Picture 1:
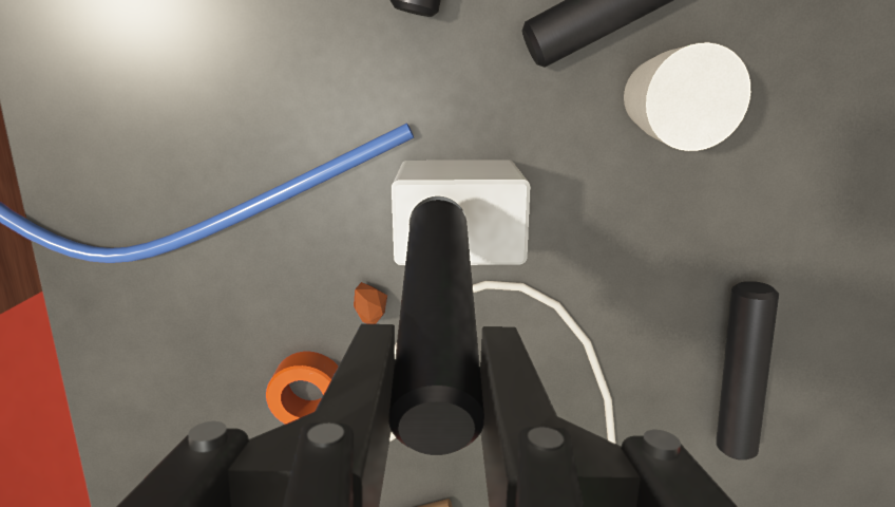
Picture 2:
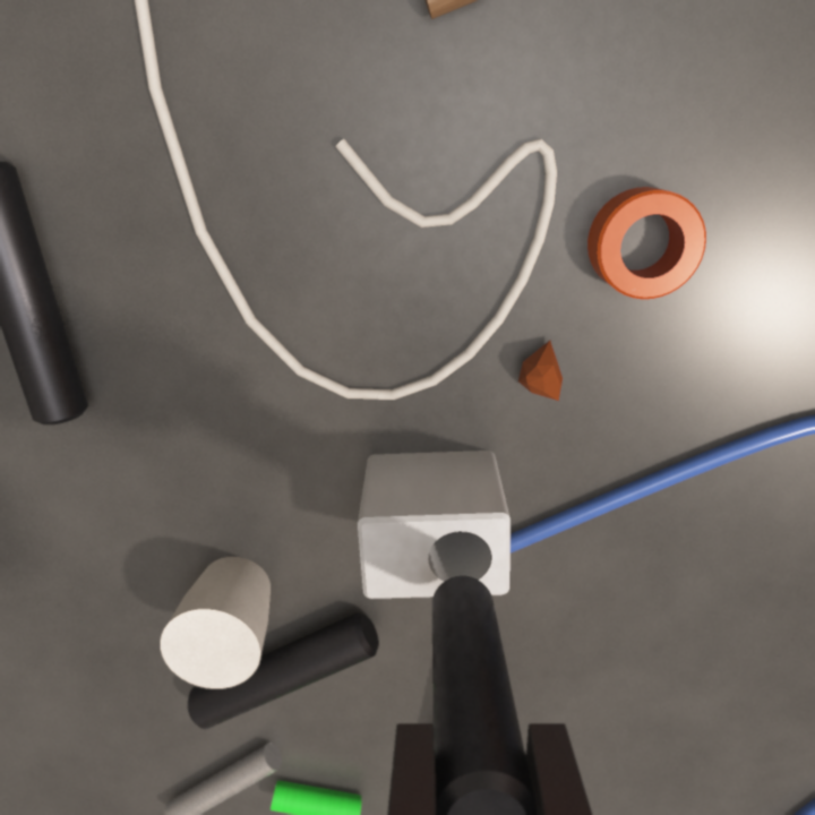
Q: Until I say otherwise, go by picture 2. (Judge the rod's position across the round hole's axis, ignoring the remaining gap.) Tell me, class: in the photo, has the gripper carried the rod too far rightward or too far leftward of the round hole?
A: It has carried it too far leftward.

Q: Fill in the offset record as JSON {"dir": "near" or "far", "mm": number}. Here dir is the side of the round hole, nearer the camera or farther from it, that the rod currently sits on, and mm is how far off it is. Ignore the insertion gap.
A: {"dir": "far", "mm": 4.6}

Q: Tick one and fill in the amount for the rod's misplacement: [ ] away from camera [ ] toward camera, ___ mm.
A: Away from camera, 4.6 mm

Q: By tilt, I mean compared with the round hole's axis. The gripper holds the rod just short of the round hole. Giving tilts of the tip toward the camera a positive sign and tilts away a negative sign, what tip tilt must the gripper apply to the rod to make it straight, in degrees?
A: +12°

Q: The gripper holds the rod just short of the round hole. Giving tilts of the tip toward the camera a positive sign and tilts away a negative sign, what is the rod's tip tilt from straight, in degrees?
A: -12°

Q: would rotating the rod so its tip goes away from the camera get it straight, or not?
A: no
